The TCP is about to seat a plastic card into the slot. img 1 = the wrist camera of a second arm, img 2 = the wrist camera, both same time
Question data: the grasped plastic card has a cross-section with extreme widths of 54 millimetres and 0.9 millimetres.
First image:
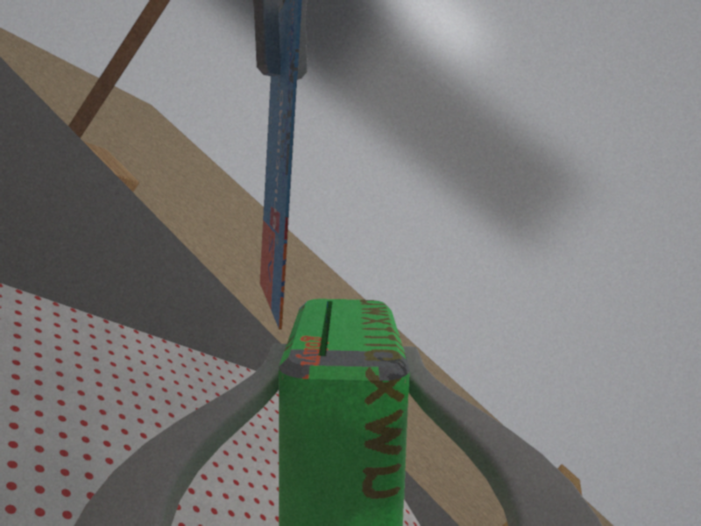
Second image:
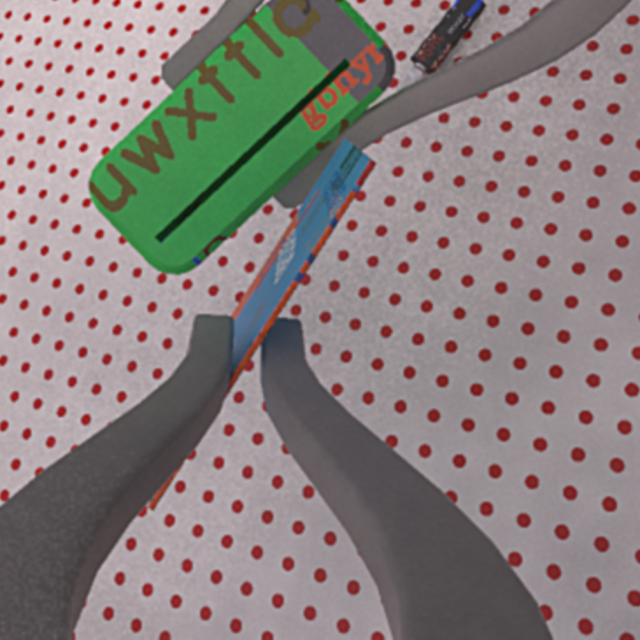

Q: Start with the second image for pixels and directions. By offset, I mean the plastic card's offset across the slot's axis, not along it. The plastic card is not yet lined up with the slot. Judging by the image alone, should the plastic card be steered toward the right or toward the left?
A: Toward the left

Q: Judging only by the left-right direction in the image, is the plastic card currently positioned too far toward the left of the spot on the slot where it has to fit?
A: No

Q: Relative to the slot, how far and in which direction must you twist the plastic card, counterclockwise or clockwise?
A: Twist it 14.3° clockwise.

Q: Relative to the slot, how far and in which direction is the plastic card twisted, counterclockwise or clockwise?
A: It's twisted 14.3° counterclockwise.

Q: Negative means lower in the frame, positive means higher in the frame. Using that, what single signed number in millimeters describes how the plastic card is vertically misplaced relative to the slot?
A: -20.0 mm

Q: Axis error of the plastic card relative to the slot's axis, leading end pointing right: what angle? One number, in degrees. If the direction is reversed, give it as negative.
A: 2.3

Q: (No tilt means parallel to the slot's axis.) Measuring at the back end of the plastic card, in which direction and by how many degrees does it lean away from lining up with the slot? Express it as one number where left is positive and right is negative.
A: +2.3°

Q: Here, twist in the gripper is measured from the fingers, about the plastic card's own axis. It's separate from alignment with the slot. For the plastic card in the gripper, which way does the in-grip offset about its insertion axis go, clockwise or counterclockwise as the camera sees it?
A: clockwise

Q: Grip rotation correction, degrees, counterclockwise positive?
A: +30.0°

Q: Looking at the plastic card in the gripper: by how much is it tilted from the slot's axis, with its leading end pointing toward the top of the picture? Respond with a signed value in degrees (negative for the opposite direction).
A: -2.3
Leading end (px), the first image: (269, 303)
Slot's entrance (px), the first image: (326, 323)
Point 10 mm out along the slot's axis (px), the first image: (327, 289)
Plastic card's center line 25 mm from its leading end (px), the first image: (273, 221)
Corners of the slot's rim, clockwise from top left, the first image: (327, 301), (332, 301), (326, 355), (318, 355)
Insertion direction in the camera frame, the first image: [-0.02, 0.99, 0.17]
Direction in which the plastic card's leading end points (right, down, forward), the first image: [-0.08, 0.98, 0.17]
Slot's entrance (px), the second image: (252, 151)
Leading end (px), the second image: (276, 248)
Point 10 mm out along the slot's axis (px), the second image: (252, 155)
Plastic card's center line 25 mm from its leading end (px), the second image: (273, 266)
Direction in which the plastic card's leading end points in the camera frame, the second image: [0.06, -0.01, 1.00]
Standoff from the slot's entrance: 3.1 mm
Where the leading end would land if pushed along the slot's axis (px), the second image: (276, 245)
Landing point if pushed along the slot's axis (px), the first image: (269, 313)
